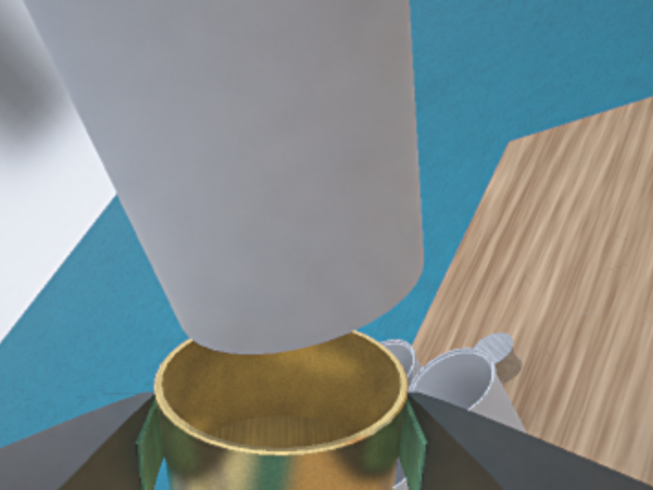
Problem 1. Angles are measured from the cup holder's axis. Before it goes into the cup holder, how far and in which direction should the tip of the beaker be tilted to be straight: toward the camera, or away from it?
3.6° toward the camera

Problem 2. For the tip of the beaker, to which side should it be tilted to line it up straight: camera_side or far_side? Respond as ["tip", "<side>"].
["tip", "camera_side"]

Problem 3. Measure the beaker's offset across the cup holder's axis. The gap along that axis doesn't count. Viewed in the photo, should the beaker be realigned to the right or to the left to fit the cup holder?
Left

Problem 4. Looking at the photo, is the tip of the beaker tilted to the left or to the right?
To the right.

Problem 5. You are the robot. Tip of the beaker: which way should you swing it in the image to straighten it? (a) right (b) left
b
